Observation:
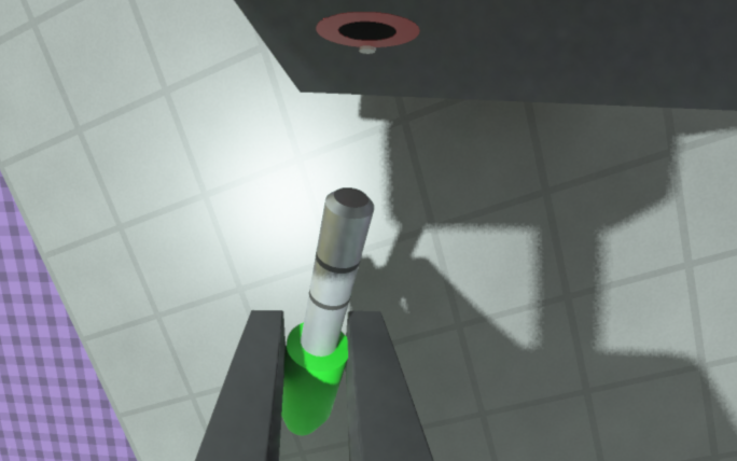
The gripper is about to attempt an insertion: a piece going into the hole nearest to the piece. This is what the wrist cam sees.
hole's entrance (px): [367, 31]
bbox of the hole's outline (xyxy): [338, 20, 396, 40]
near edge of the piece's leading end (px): [349, 207]
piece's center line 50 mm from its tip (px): [305, 403]
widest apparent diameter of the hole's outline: 59 px
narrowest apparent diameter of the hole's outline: 20 px
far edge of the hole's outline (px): [366, 40]
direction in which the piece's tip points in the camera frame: [0.11, -0.66, -0.75]
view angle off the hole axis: 73.5°
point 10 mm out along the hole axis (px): [357, 127]
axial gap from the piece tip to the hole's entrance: 18.1 mm
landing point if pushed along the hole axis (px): [367, 31]
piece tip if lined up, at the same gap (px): [351, 197]

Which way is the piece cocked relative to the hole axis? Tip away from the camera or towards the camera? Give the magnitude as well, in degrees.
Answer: towards, 31.2°

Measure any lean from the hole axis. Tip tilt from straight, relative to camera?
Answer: 31.2° toward the camera.

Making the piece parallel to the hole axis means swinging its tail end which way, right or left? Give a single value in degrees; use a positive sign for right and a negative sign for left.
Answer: 6.2
